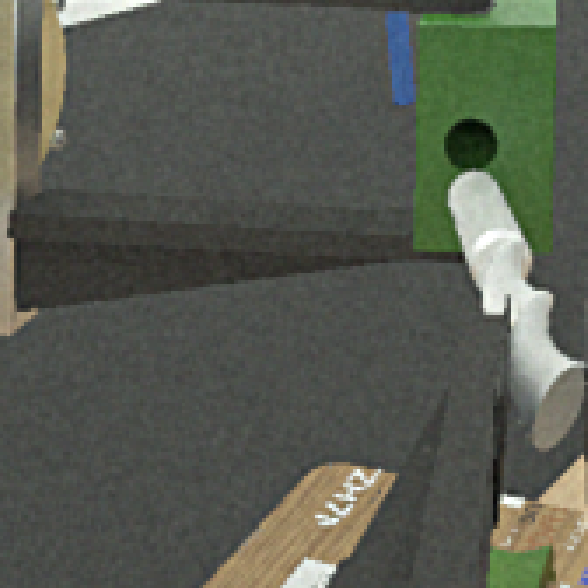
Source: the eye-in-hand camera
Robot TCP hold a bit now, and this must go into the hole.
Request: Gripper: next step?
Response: Tilt the bit's rear end 8.6° left and 7.5° to the far side, pivoting on its leading end. Shift the bit 2.9 mm left and 9.2 mm to the near side. Then push it straight in.
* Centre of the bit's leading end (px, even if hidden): [474, 195]
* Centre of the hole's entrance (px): [471, 144]
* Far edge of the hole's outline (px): [465, 170]
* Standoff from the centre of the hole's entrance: 2.1 mm
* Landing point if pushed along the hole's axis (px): [474, 191]
